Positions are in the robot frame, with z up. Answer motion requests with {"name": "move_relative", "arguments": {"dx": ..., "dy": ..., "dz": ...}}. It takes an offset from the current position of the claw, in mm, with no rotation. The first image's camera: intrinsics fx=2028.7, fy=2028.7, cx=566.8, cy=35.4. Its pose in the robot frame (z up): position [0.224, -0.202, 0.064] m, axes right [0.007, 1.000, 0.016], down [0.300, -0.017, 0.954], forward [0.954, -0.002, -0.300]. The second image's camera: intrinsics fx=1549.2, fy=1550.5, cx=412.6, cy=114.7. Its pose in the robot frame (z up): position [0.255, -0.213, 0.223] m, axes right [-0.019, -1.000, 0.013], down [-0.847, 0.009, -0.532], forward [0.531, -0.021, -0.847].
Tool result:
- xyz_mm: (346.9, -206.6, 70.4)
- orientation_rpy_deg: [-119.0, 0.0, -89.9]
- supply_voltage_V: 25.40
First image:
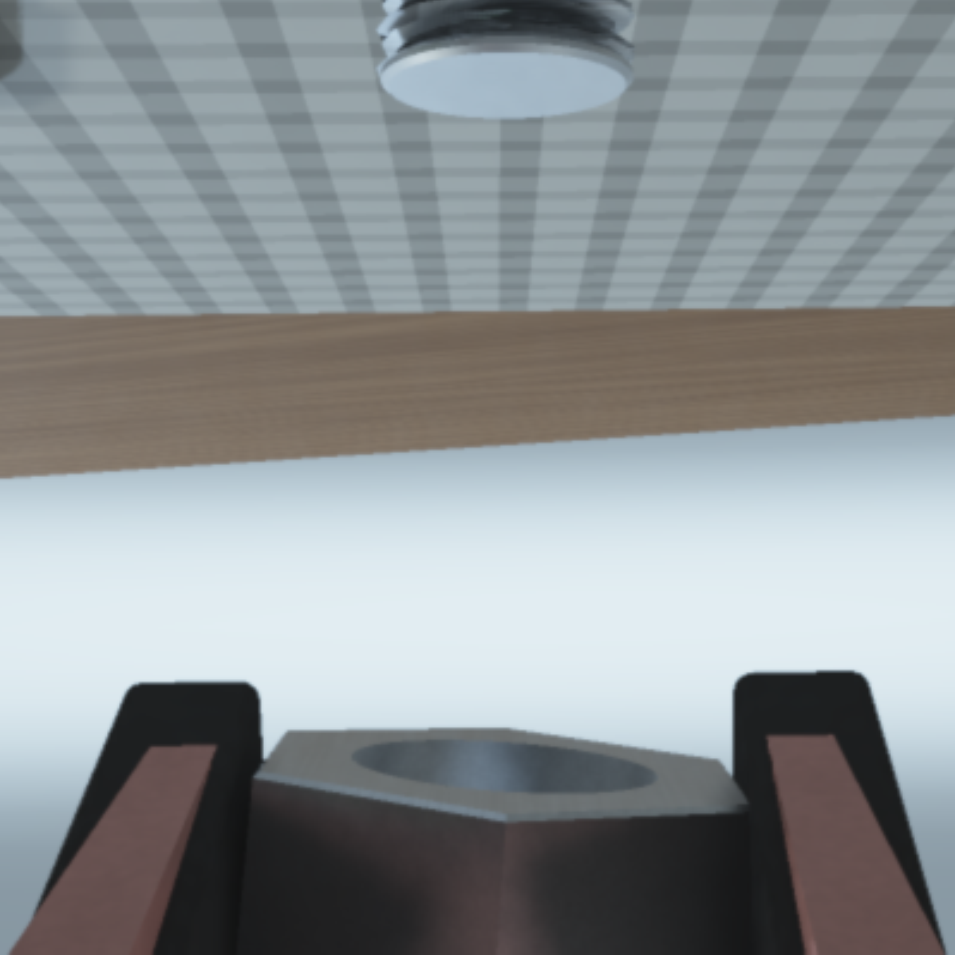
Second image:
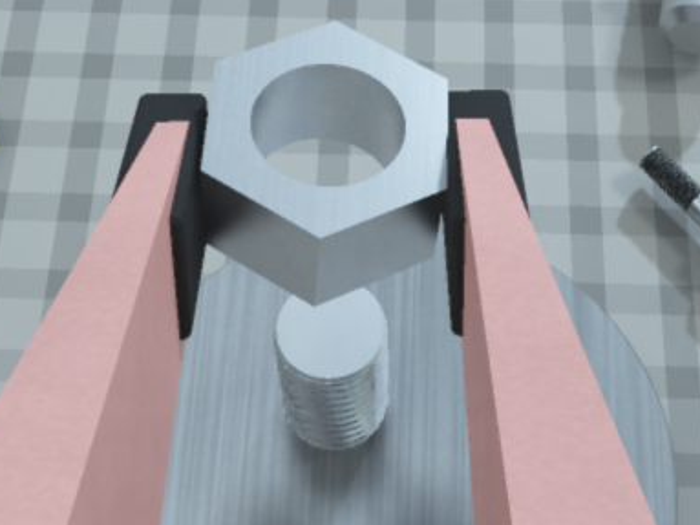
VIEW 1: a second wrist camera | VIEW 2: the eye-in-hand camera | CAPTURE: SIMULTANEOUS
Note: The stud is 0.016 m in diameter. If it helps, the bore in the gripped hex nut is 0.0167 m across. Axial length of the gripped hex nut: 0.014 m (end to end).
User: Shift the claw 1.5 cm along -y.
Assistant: {"name": "move_relative", "arguments": {"dx": 0.0, "dy": -15.0, "dz": 0.0}}
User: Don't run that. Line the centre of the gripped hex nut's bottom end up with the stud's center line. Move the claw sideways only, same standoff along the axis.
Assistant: {"name": "move_relative", "arguments": {"dx": 1.2, "dy": 0.4, "dz": 0.0}}
